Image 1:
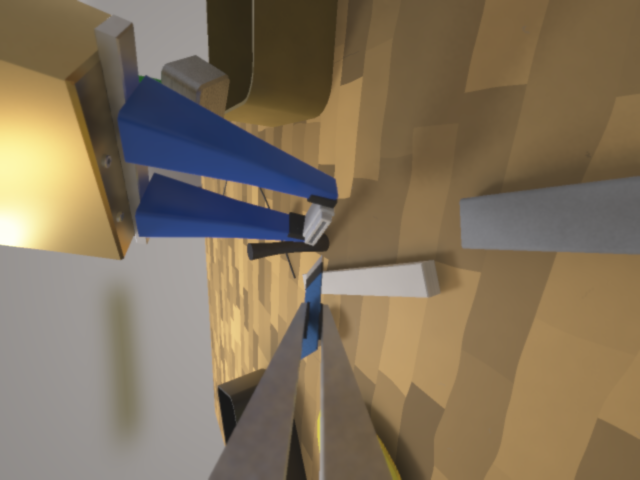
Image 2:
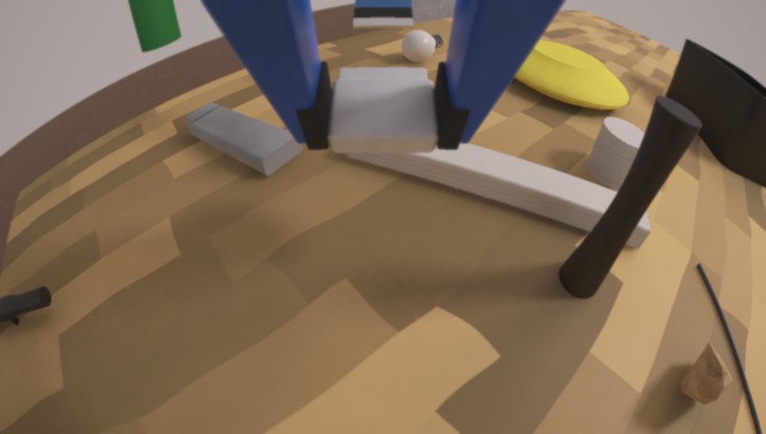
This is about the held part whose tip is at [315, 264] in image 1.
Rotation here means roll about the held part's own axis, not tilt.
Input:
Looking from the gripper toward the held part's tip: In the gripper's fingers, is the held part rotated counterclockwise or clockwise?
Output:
clockwise
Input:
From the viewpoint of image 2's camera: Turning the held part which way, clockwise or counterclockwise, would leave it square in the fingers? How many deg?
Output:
clockwise, 21°
